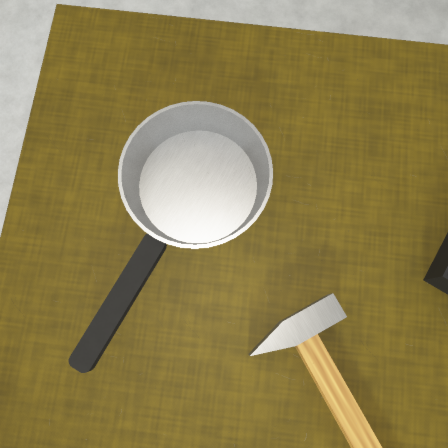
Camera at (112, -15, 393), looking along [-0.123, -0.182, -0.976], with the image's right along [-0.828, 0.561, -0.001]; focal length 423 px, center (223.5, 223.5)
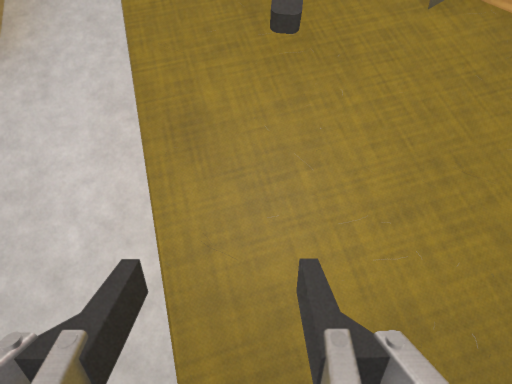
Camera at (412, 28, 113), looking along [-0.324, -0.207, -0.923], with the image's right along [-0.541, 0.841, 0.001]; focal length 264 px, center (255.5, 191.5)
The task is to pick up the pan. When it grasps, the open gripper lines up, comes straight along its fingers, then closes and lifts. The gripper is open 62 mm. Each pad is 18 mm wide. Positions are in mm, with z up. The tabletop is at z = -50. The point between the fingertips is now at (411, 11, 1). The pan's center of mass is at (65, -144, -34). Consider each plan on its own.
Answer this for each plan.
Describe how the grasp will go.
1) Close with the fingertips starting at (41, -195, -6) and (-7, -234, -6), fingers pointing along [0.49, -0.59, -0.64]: It swings in the fingers, since they grip too far from its center of mass.
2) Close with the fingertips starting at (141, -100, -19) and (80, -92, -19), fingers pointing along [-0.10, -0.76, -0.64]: A finger hits the pan on the way in.
